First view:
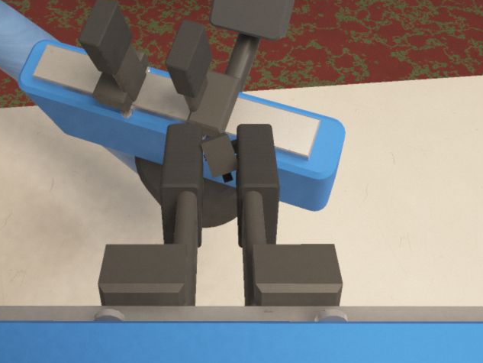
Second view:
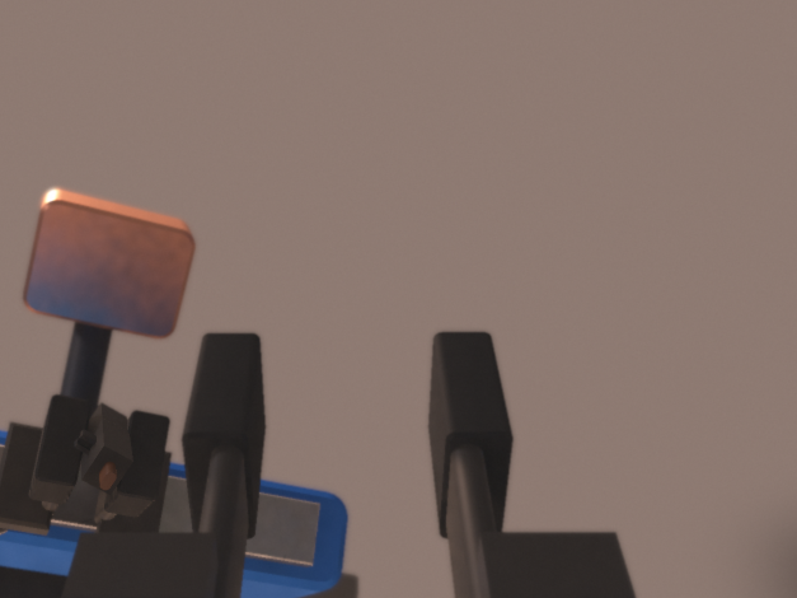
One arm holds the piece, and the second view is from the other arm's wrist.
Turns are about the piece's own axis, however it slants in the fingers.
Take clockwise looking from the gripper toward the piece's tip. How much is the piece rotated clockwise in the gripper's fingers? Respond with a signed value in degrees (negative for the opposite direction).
-19

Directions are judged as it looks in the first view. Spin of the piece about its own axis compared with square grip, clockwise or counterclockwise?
counterclockwise

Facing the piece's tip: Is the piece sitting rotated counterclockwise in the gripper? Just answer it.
no
